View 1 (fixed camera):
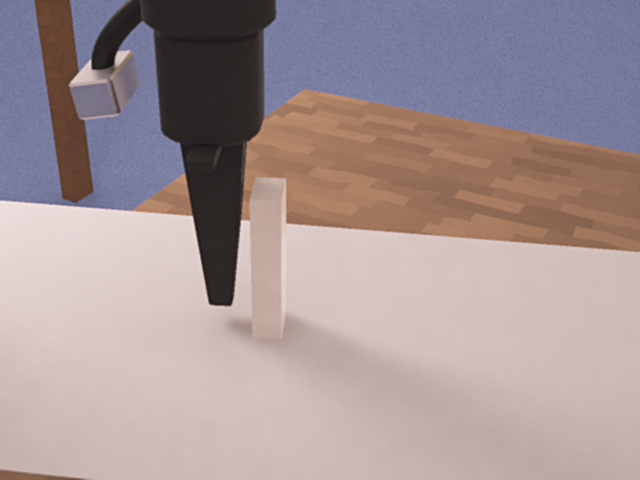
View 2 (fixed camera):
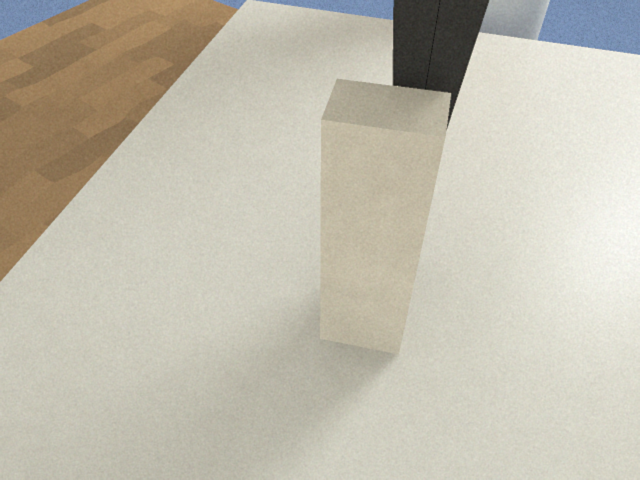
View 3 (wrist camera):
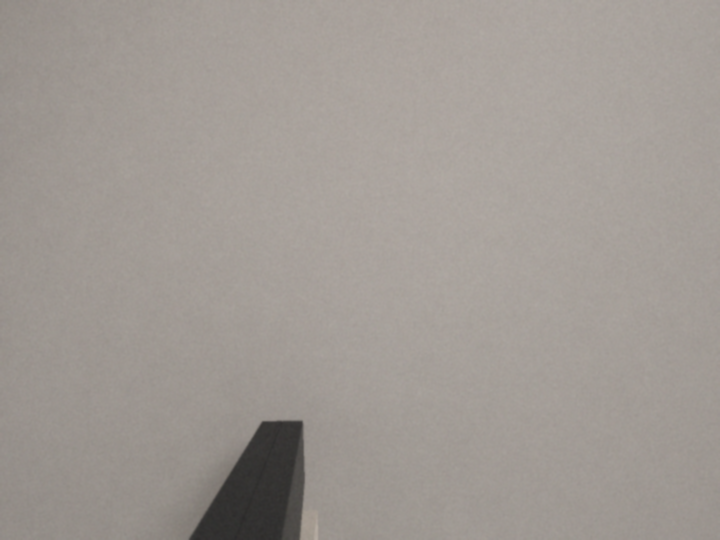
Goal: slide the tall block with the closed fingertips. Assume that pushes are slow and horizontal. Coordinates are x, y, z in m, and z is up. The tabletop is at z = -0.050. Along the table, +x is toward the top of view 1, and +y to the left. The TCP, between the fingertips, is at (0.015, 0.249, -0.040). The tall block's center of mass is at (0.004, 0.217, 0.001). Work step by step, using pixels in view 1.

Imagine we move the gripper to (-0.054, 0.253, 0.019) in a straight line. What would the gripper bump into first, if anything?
Path of the gripper's tip: (221, 302) to (199, 285)
Height above the table: 0.010 m to 0.069 m
Nothing is in the way.
Answer: Nothing
